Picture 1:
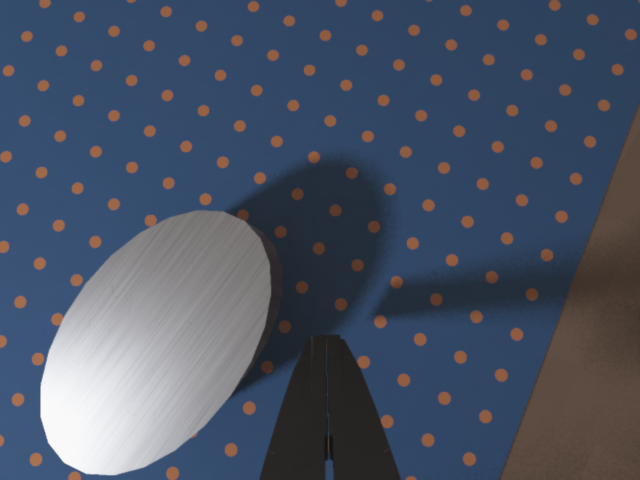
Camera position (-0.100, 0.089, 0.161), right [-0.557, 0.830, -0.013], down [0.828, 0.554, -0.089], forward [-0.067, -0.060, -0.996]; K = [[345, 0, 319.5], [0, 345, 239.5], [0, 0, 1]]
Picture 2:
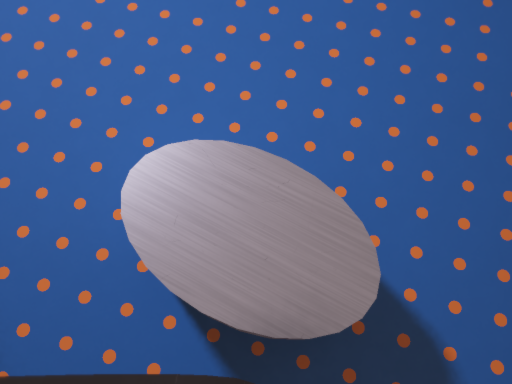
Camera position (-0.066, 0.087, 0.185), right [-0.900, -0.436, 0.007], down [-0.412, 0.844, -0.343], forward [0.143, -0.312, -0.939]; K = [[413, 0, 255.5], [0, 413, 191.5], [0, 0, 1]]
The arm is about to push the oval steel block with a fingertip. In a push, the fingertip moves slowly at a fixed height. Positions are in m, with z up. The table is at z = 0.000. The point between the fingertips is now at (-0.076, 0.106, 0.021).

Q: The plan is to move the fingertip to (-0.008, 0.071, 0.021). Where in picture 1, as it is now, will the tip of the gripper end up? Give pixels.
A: (155, 442)

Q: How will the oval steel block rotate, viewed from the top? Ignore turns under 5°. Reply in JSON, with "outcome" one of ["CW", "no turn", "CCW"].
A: {"outcome": "CW"}

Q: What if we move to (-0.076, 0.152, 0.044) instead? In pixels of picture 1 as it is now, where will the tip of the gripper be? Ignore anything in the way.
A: (444, 442)

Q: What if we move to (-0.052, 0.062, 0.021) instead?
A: (200, 334)
